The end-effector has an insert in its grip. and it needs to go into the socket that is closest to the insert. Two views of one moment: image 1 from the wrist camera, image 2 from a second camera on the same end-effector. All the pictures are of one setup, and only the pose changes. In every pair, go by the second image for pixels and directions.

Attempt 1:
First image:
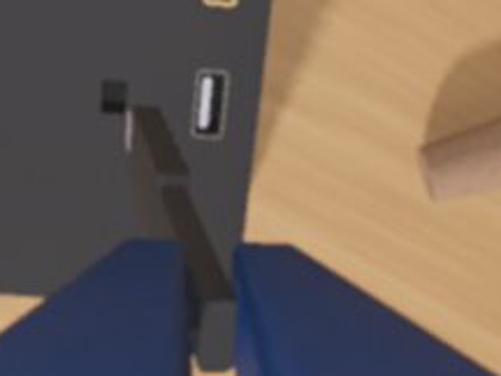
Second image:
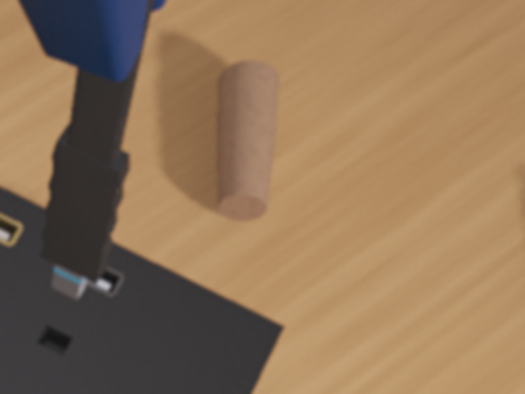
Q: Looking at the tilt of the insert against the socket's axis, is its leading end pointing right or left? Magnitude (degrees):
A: 3 degrees left

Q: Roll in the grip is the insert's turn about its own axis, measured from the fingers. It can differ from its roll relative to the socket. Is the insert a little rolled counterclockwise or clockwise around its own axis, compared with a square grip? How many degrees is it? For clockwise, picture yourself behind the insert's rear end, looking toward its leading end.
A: 2 degrees clockwise

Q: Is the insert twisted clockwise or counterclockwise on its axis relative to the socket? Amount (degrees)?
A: 0 degrees

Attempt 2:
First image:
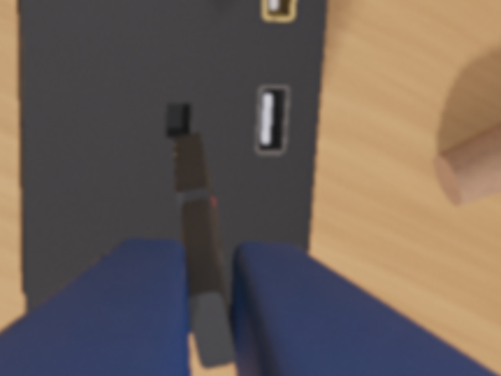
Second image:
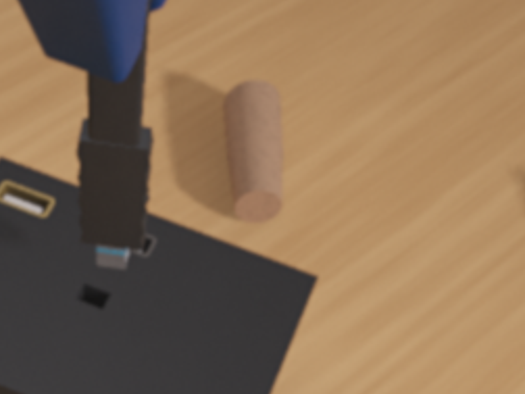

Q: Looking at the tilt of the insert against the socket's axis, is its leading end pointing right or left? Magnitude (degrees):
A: 3 degrees right

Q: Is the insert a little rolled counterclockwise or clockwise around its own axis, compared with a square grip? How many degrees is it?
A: 14 degrees counterclockwise

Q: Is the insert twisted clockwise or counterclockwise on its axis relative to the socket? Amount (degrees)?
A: 14 degrees counterclockwise
